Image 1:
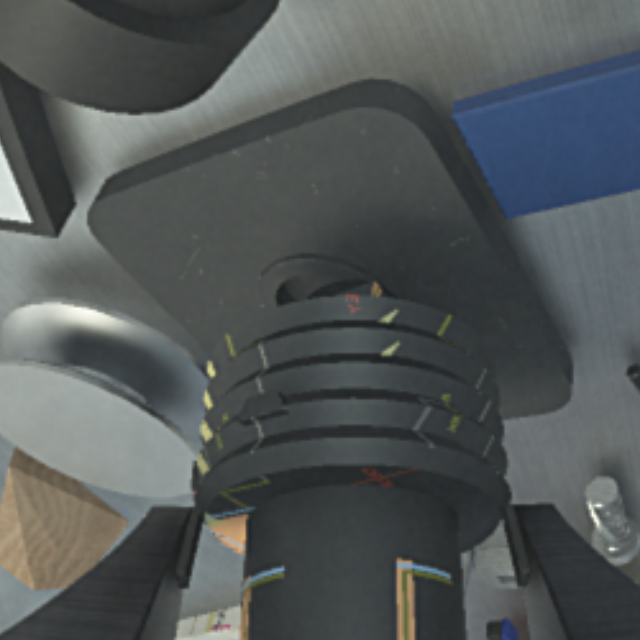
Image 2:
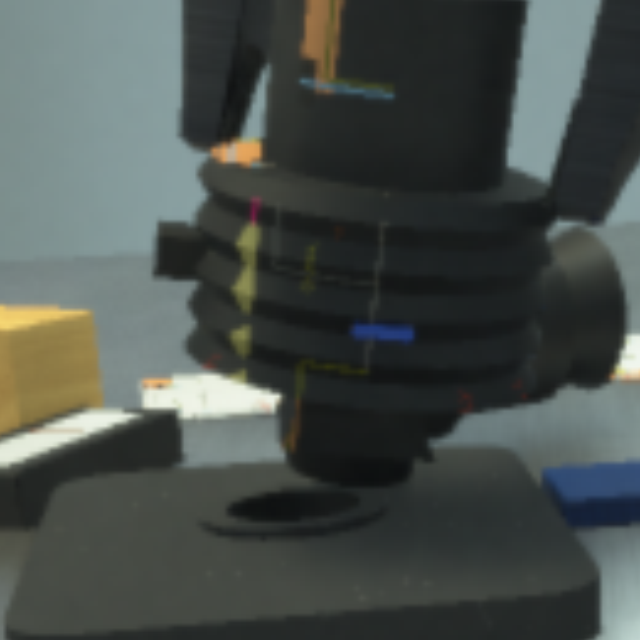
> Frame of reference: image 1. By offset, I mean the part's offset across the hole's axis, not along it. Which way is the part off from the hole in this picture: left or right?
right
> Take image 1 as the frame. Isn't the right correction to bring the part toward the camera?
No
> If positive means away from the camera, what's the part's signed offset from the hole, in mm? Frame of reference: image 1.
-7.7 mm
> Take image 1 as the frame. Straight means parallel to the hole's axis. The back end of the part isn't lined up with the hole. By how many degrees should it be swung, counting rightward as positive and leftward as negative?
-11°
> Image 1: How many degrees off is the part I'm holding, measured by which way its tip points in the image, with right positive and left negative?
-11°
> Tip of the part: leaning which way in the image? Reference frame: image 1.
Left
